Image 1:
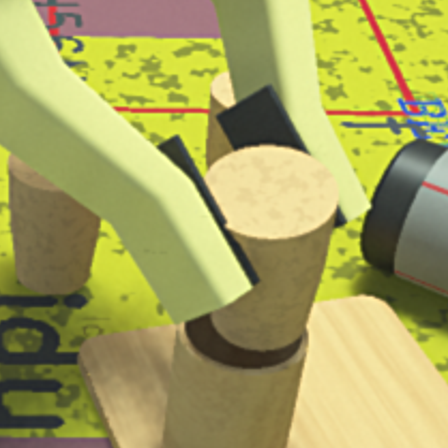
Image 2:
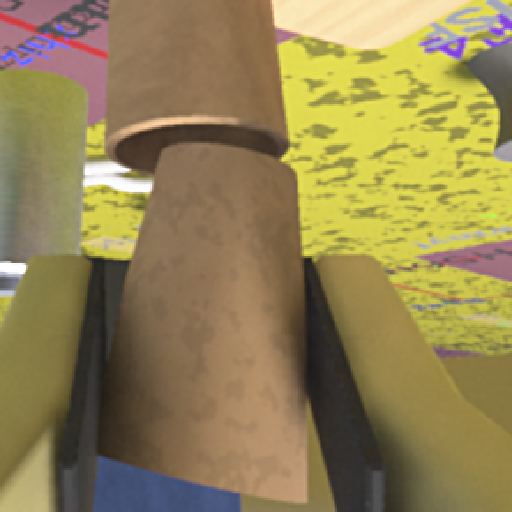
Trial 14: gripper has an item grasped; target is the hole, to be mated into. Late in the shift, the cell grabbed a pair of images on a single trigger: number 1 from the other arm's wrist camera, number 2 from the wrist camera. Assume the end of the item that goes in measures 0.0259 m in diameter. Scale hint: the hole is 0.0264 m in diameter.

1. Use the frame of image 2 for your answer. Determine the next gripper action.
Swing the item's tail end 10° right, pivoting on its leading end. Shift the item 5 mm left and 1 mm to the near side. Then slide it straight in.
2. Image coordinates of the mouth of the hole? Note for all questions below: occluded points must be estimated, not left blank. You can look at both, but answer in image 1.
(243, 329)
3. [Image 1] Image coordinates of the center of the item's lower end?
(259, 313)
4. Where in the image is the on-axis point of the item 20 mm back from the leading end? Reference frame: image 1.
(264, 251)
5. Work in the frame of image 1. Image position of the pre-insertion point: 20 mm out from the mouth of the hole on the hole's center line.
(255, 258)
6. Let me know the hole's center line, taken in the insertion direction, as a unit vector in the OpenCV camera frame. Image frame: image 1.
[-0.03, 0.78, 0.63]
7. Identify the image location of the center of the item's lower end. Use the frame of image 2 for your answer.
(227, 166)
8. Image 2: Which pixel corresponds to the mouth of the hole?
(196, 152)
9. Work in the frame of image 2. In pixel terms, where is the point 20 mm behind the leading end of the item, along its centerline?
(212, 312)
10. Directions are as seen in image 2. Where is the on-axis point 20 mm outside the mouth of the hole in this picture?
(202, 296)
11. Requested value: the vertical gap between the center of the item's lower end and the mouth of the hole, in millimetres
2
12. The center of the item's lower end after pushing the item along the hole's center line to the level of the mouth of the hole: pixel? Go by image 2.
(226, 153)
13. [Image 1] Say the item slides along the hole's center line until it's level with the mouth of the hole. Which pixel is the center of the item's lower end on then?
(258, 320)
